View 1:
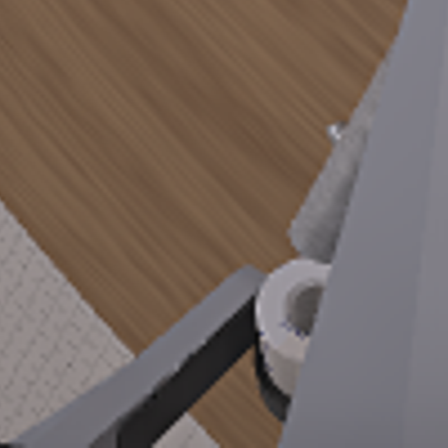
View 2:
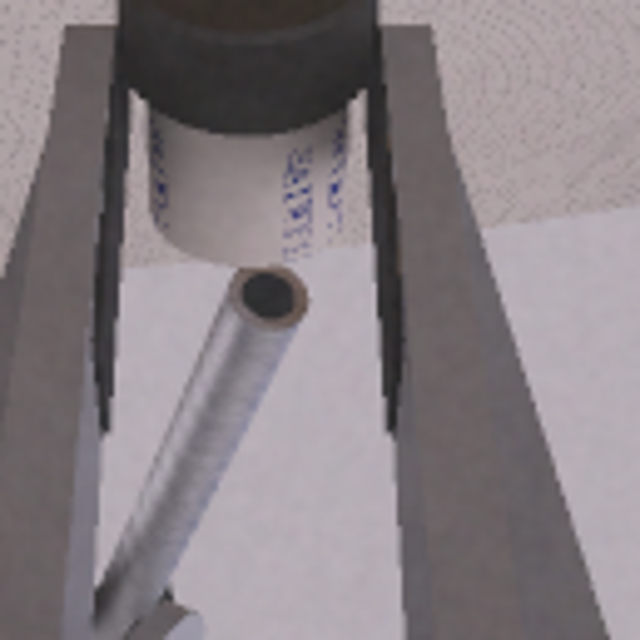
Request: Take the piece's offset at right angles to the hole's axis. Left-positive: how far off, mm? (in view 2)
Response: -1.7 mm
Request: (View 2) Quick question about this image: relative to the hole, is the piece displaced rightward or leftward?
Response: It's displaced rightward.
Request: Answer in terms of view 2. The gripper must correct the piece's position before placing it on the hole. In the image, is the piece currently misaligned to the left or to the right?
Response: To the right
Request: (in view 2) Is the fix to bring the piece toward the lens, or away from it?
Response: Toward the lens, 2.9 mm.
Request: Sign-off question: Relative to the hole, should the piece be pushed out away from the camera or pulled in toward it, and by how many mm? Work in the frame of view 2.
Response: In toward the camera, 2.9 mm
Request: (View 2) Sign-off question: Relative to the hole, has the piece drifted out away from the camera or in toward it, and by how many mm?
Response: Out away from the camera, 2.9 mm
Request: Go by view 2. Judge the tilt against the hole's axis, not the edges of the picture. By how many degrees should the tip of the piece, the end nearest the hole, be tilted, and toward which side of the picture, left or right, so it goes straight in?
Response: 12.3° to the left
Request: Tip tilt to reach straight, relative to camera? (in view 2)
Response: 15.3° away from the camera.
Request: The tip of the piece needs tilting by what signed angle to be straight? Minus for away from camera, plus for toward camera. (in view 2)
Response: -15.3°
